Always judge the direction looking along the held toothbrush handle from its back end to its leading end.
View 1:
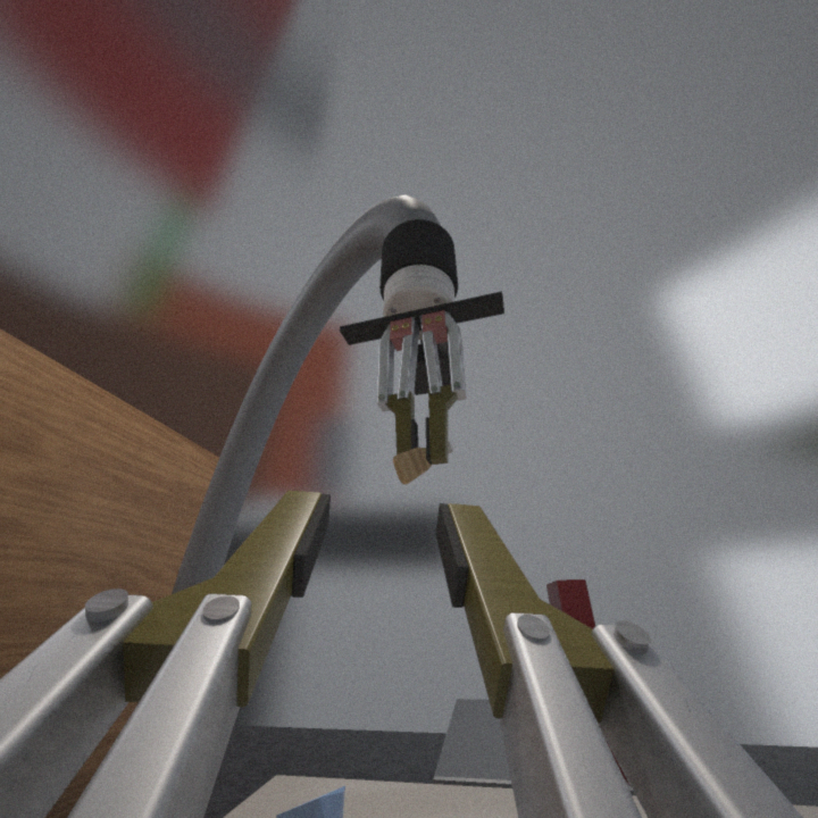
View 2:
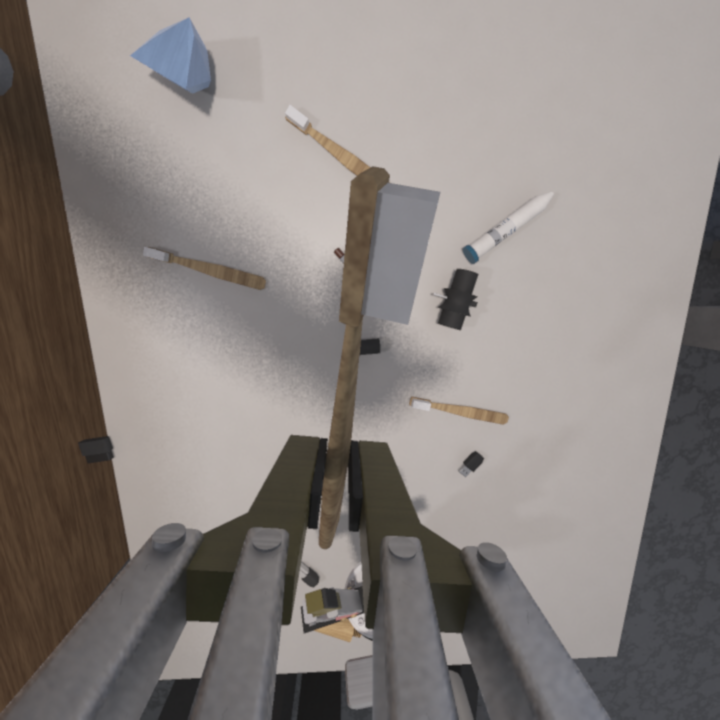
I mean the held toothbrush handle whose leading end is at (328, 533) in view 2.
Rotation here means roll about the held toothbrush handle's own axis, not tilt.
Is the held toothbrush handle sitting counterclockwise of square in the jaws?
No
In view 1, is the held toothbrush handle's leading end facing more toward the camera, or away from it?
Toward
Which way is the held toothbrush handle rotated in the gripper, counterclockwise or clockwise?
Clockwise
